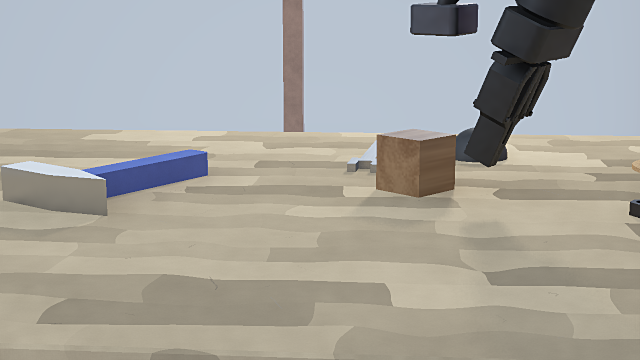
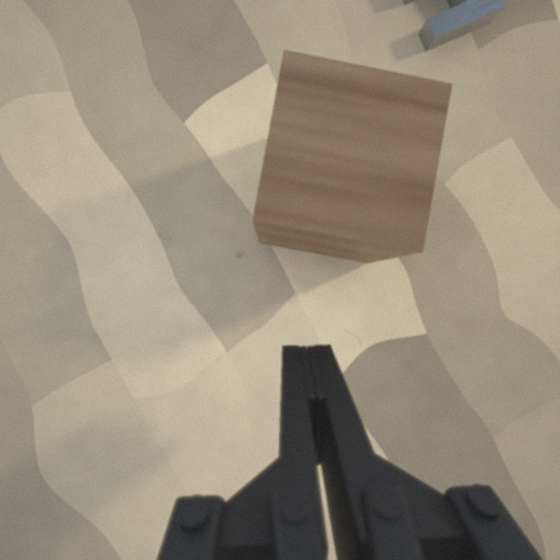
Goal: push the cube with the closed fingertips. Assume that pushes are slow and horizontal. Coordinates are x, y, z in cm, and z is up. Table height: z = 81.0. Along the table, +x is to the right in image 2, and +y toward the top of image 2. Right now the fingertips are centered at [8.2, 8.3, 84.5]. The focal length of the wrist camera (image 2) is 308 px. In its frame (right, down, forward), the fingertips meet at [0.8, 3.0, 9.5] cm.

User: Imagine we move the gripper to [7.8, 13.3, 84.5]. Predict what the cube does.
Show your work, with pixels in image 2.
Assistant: The push goes from [305, 377] to [290, 214].
In image 2, it goes mostly up.
The center of mass is at [335, 180]. Projected to the push's height, it's at [342, 168].
The push's line passes left of the center of mass.
Pushing up, left of the center of mass, turns it clockwise.
Answer: It slides, and turns clockwise by about 20° (seen from above).
